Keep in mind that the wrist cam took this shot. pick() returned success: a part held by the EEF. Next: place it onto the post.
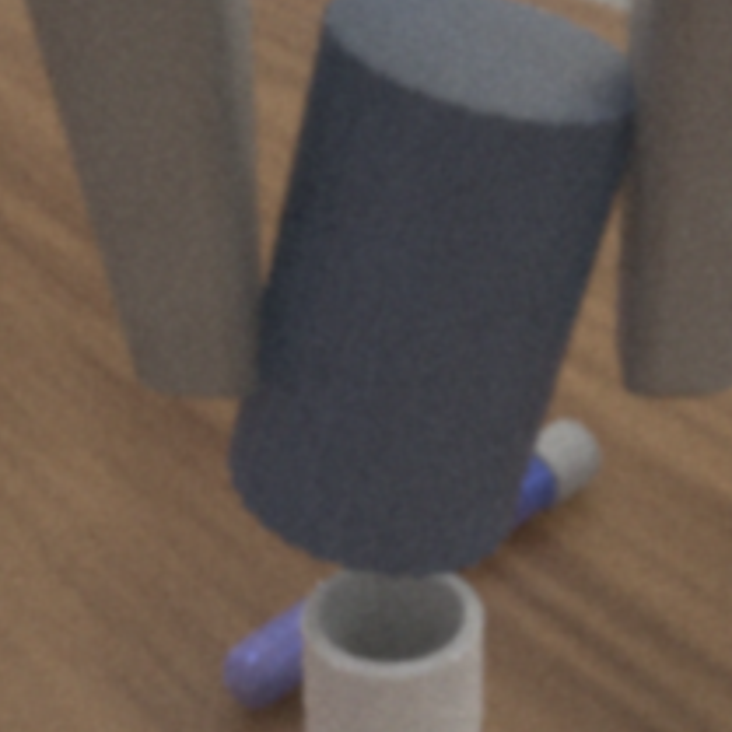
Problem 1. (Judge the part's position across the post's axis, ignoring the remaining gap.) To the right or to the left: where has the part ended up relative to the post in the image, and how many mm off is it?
To the left, 1.1 mm

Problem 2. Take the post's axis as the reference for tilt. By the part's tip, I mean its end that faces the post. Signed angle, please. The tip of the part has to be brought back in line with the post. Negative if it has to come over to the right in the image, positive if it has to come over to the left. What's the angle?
-14°

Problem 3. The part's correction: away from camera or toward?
Toward the camera.

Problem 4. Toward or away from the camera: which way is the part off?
Away from the camera
